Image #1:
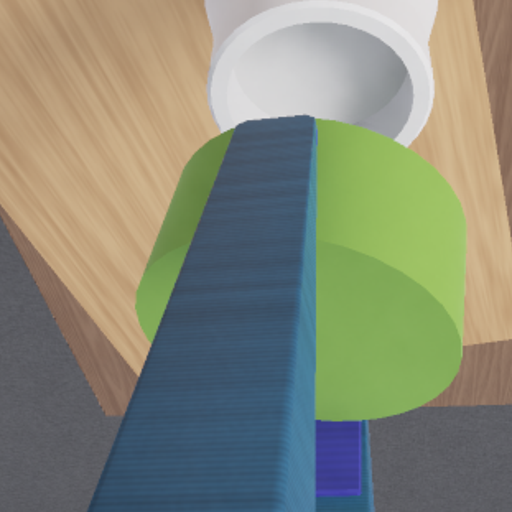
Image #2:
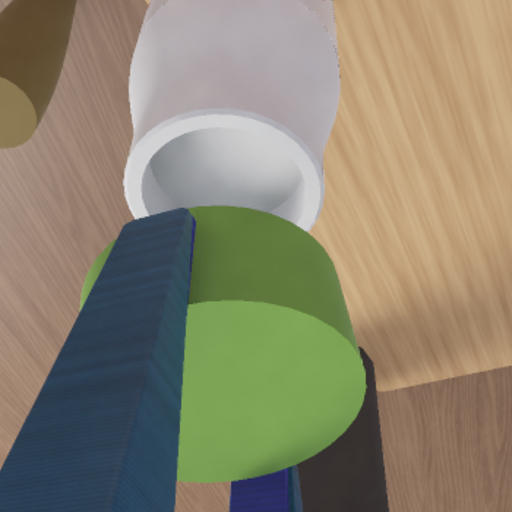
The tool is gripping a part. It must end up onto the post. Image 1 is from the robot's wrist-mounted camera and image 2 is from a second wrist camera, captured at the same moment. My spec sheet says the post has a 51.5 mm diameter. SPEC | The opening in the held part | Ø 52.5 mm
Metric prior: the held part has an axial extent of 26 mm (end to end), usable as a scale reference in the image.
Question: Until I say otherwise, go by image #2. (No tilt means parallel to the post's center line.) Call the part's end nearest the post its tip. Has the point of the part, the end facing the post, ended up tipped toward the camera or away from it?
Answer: Away from it
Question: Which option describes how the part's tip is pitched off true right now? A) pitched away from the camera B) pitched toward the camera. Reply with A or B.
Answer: A
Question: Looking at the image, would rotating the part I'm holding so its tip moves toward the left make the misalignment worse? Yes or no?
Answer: Yes
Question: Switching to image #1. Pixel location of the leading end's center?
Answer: (318, 225)
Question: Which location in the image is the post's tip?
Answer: (320, 100)
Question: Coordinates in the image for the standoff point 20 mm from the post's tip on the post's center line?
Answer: (319, 161)
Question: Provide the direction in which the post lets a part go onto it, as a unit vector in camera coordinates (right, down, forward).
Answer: [0.02, -0.70, 0.71]
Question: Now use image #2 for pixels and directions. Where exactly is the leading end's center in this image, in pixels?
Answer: (211, 306)
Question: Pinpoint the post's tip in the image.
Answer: (223, 196)
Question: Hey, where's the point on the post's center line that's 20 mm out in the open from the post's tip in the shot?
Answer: (217, 251)
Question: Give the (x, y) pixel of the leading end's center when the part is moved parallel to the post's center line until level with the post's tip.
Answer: (222, 195)
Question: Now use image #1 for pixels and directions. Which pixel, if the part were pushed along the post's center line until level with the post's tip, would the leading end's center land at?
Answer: (320, 101)
